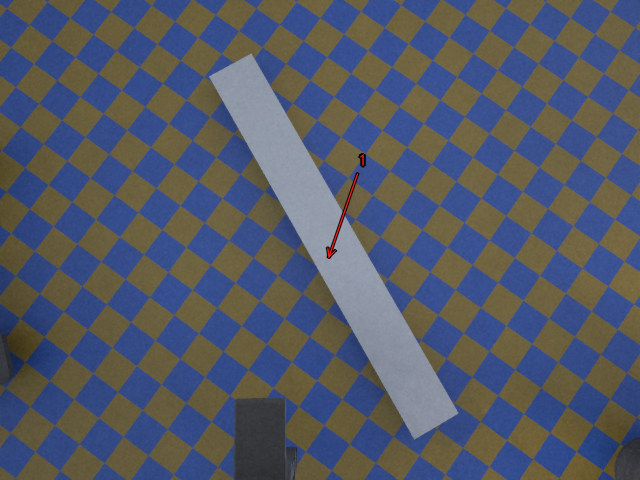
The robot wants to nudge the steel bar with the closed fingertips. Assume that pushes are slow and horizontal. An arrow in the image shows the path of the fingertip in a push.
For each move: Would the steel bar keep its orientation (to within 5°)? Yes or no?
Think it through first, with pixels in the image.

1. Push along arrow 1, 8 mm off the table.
Center of mass: (329, 240)
Path: (357, 173) to (328, 256)
Looking along the push, its line passes 3 mm left of the center of mass.
That leaves almost no lever to turn it.
Answer: Yes
